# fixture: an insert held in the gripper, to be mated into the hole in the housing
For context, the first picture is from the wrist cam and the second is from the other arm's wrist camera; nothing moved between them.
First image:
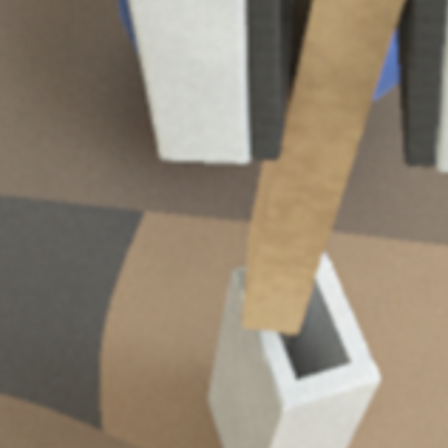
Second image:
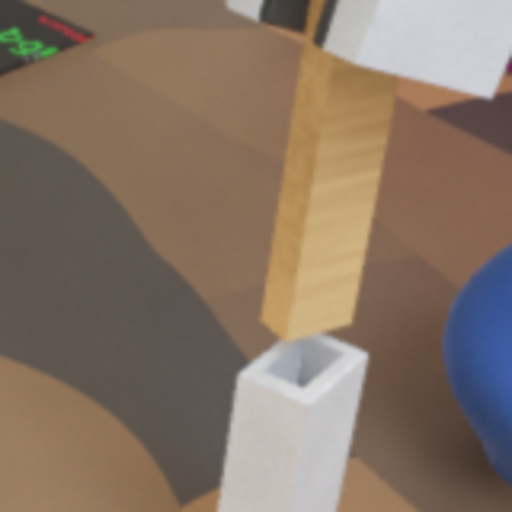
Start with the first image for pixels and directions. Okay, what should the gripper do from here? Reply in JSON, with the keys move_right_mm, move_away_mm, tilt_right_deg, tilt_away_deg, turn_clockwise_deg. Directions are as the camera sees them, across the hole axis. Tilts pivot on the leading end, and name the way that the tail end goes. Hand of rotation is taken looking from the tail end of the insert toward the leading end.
{"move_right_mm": 4.4, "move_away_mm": -1.6, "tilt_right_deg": 0, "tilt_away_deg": 0, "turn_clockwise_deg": -24}
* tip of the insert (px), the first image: (272, 282)
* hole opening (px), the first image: (304, 321)
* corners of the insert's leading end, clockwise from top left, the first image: (248, 233), (301, 239), (297, 334), (241, 327)
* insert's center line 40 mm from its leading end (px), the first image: (328, 59)
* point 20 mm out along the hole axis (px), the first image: (332, 233)
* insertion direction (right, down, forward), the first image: [-0.07, 0.67, 0.74]
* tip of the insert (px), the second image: (306, 322)
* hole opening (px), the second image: (304, 361)
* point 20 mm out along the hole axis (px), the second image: (328, 228)
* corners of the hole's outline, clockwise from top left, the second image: (262, 370), (305, 335), (345, 352), (303, 389)
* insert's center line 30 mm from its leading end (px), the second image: (342, 112)
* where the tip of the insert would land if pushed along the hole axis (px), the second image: (302, 342)
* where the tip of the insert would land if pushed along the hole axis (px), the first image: (269, 295)
